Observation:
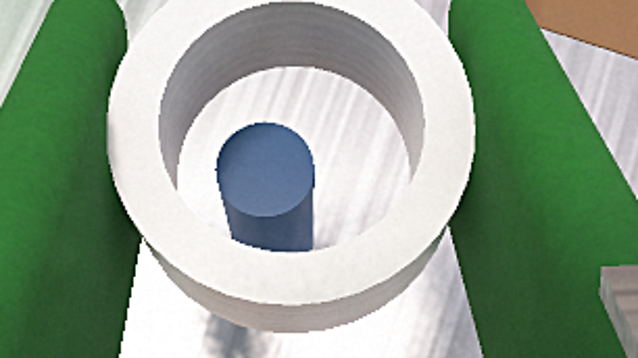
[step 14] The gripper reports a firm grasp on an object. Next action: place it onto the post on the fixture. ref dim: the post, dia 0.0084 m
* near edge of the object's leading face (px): (308, 333)
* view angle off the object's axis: 16 deg
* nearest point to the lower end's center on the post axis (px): (261, 137)
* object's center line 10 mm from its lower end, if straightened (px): (292, 132)
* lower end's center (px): (294, 174)
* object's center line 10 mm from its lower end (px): (292, 133)
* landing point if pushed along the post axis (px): (295, 203)
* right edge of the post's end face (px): (314, 164)
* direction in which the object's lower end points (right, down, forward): [-0.05, 0.30, 0.95]

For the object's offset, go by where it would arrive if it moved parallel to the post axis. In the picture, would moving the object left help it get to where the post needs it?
Yes

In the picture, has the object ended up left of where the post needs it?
No
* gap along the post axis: 8.5 mm
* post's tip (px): (265, 168)

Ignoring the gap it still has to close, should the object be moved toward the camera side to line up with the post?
No
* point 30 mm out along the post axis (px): (247, 24)
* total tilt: 0 deg
